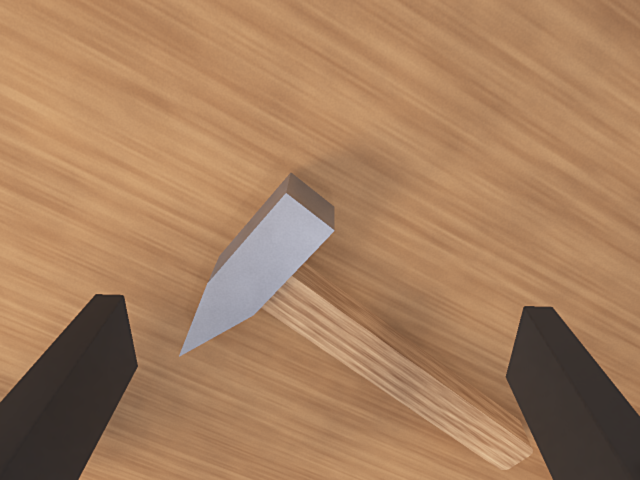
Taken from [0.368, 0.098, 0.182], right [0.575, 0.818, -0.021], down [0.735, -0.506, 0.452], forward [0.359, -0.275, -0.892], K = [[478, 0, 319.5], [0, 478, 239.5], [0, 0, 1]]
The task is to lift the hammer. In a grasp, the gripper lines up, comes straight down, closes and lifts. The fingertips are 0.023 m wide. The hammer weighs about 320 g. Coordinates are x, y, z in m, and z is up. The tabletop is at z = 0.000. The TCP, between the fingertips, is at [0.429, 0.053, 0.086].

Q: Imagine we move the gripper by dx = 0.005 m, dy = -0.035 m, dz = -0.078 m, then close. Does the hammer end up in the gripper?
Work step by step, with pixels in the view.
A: Open fingertips: [149, 261] and [377, 268]
Their height above the table: 0.008 m
Way in: clear.
The fingers overlap it by 0.015 m from their tips.
Width at the pads: 0.050 m
Once gripped, the pads press on it about 35° from head-on.
Weight: about 320 g
Center of mass: [273, 274], 0.005 m horizontally from the middle of where it's gripped
The pads can hold that.
Answer: Yes

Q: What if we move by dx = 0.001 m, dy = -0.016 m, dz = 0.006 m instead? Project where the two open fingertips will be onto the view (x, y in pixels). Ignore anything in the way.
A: [80, 377] and [463, 389]

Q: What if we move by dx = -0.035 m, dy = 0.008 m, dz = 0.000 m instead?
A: [42, 210] and [477, 222]
